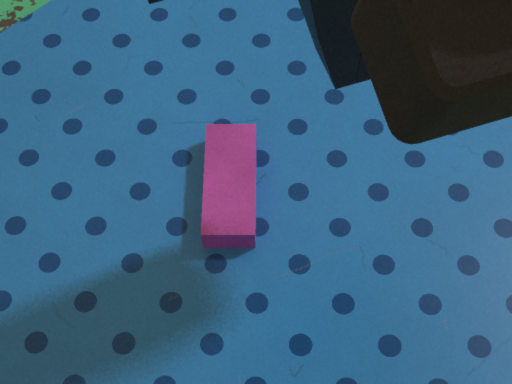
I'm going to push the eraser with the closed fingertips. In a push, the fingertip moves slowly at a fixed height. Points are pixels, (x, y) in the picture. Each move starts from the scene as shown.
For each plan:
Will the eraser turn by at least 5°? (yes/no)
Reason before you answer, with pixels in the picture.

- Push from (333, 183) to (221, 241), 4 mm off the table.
Center of mass: (230, 184)
Looking along the push, its line passes 20 mm left of the center of mass.
Pushing on the left turns it clockwise.
Answer: yes

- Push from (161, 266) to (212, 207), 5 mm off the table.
Center of mass: (230, 184)
The line of the push goes through the center of mass.
The fingertip meets that side 55° from head-on, so it slides along it, and the force ends up right of the center of mass.
That turns it counterclockwise.
Answer: yes

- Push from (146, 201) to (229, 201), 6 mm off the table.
Center of mass: (230, 184)
Looking along the push, its line passes 8 mm right of the center of mass.
Pushing on the right turns it counterclockwise.
Answer: yes

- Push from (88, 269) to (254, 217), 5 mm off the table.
Center of mass: (230, 184)
Looking along the push, its line passes 17 mm right of the center of mass.
Pushing on the right turns it counterclockwise.
Answer: yes

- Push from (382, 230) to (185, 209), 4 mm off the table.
Center of mass: (230, 184)
Looking along the push, its line passes 12 mm left of the center of mass.
Pushing on the left turns it clockwise.
Answer: yes

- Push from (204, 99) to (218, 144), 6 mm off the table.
Center of mass: (230, 184)
The line of the push goes through the center of mass.
That leaves almost no lever to turn it.
Answer: no

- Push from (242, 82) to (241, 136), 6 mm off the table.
Center of mass: (230, 184)
Looking along the push, its line passes 4 mm left of the center of mass.
That leaves almost no lever to turn it.
Answer: no
